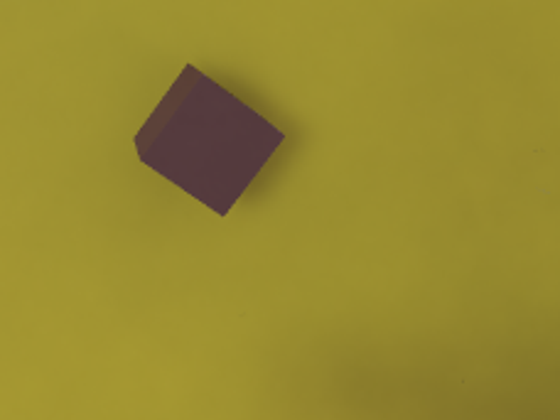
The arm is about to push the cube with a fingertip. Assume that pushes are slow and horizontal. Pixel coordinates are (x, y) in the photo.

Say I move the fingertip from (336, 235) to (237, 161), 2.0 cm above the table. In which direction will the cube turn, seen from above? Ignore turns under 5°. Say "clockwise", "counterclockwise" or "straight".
straight
